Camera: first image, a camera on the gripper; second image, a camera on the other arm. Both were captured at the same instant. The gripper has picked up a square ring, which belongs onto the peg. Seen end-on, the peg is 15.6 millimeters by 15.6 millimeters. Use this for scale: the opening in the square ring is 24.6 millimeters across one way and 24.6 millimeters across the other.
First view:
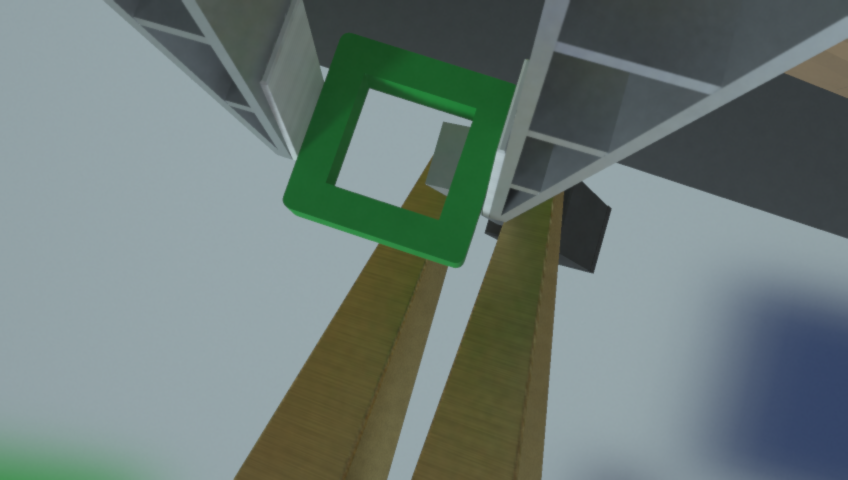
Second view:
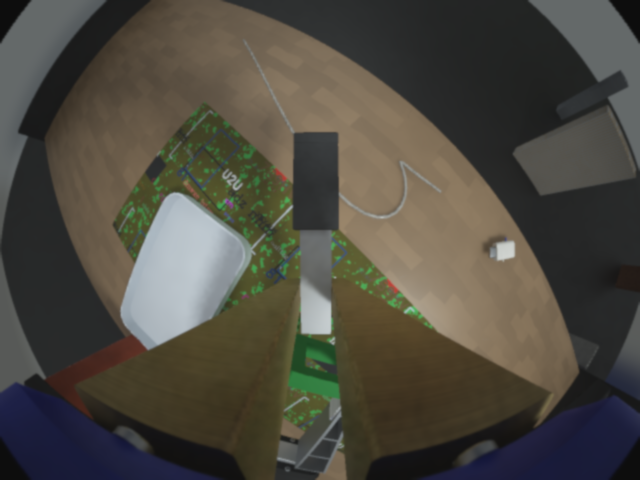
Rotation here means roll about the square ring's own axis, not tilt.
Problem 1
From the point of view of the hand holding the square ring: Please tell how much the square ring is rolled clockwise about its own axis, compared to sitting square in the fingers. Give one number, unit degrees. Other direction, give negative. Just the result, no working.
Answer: 2
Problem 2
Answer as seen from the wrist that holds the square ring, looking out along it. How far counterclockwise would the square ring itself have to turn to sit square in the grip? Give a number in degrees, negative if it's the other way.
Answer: 2
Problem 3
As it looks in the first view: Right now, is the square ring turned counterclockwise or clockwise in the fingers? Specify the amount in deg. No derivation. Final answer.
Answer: clockwise, 2 degrees
